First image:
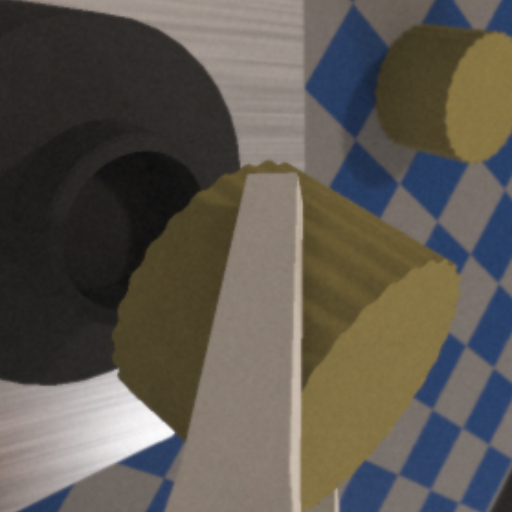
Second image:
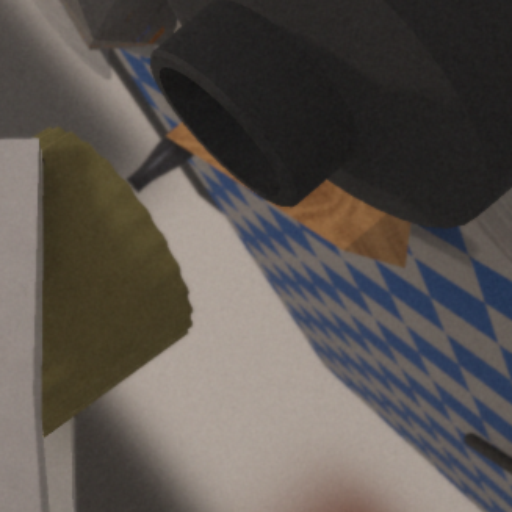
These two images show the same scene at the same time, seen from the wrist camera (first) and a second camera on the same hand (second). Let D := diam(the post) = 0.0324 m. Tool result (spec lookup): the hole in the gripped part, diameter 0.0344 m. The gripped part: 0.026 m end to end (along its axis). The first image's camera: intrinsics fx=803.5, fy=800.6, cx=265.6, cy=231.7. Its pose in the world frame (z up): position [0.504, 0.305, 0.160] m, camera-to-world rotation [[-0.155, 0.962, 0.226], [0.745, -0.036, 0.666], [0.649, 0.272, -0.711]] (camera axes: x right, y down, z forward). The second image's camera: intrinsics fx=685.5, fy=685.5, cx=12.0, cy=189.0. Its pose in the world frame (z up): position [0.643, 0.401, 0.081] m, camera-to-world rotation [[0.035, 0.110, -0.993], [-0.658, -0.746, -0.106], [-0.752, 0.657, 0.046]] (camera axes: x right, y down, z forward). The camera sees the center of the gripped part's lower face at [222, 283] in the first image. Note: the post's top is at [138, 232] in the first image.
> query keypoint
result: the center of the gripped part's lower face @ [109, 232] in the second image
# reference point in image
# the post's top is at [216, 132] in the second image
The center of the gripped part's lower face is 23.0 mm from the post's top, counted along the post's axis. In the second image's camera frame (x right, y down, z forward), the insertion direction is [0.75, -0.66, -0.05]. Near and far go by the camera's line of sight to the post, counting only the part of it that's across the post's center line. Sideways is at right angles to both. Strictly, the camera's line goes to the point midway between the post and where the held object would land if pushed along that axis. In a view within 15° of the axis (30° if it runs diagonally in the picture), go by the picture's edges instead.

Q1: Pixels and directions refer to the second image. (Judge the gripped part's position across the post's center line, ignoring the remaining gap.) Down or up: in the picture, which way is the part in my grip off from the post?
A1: down
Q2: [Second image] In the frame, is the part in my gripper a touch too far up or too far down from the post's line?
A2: down
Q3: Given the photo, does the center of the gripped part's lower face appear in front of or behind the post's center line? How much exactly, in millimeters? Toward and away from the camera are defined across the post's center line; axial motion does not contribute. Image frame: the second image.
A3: In front, 1 mm
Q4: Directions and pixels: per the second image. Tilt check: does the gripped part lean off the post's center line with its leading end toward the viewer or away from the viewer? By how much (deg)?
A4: Away, 17°
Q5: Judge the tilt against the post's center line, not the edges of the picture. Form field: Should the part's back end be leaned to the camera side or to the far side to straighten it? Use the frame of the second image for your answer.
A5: The back end should be leaned 17° to the far side.
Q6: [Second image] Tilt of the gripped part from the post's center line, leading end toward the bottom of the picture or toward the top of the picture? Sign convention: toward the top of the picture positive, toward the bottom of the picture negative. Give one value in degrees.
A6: -7
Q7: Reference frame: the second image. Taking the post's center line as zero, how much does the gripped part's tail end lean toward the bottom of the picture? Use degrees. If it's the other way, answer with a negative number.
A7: -7
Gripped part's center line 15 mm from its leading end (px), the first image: [302, 343]
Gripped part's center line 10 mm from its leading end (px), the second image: [57, 267]
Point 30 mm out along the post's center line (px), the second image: [72, 257]
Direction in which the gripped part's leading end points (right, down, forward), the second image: [0.83, -0.51, 0.22]
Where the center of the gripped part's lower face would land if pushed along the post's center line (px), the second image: [221, 136]
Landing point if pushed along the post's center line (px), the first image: [134, 238]
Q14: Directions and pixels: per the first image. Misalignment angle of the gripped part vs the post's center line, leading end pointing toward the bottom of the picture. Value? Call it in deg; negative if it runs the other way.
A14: -8
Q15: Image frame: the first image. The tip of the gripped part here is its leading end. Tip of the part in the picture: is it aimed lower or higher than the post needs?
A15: higher
